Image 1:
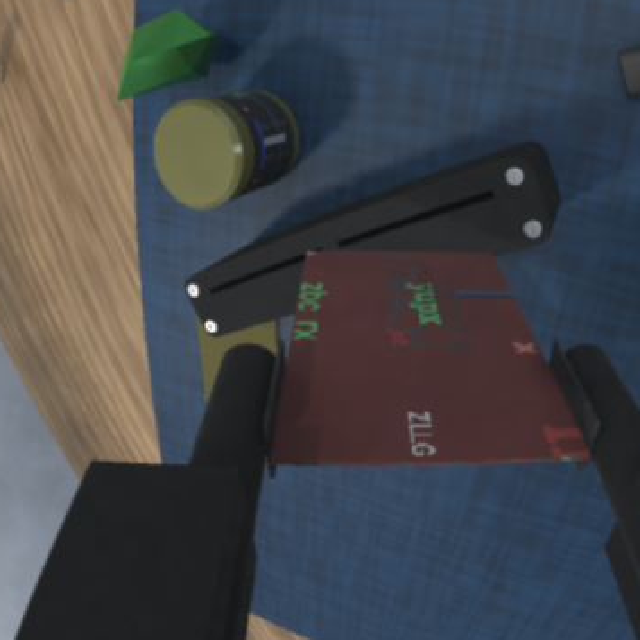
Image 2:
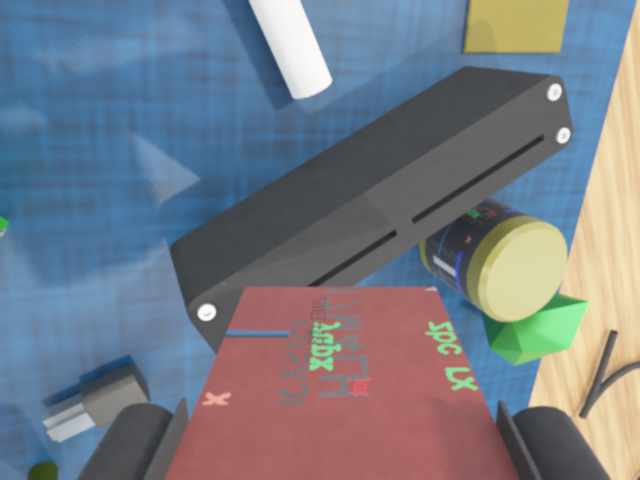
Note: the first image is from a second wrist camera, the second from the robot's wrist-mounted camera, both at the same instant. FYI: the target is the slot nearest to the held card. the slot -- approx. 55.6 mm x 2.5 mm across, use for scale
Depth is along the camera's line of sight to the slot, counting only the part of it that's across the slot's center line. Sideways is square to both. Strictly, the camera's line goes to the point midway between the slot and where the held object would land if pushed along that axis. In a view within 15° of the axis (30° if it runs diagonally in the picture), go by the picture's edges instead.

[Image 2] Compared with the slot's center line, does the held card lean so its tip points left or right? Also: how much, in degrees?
16 degrees right
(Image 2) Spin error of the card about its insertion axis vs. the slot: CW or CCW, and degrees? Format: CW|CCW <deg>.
CW 26
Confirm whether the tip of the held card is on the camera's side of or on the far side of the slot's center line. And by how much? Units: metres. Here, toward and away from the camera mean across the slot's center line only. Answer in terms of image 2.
0.006 m to the camera's side
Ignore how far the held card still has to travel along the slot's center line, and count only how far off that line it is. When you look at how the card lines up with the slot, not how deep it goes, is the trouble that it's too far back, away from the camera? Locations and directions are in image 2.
No
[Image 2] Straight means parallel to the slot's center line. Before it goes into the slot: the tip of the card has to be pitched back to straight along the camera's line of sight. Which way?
Toward the lens
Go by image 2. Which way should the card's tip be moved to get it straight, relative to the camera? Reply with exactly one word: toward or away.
toward
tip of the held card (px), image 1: x=400, y=252
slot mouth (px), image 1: x=411, y=220
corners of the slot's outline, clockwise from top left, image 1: x=336, y=241, x=492, y=190, x=495, y=197, x=339, y=248
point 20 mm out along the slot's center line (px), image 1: x=389, y=237
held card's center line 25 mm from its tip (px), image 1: x=407, y=291
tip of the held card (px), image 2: x=339, y=288
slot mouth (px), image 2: x=325, y=277
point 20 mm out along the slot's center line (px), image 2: x=351, y=307
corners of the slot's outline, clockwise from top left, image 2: x=248, y=323, x=395, y=229, x=397, y=234, x=252, y=328
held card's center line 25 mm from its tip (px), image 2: x=340, y=331
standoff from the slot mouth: 0.017 m
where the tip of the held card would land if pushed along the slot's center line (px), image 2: x=318, y=264
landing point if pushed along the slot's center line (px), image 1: x=417, y=236
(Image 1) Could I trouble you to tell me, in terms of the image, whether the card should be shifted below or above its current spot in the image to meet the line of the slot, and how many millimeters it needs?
Above, 5 mm
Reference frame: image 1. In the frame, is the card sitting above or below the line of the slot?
Below
